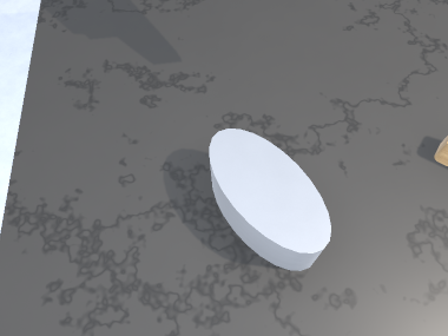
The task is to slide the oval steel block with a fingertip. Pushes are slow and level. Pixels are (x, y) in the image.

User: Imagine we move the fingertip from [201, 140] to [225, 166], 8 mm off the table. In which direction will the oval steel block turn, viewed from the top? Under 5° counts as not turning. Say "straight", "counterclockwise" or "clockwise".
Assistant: straight
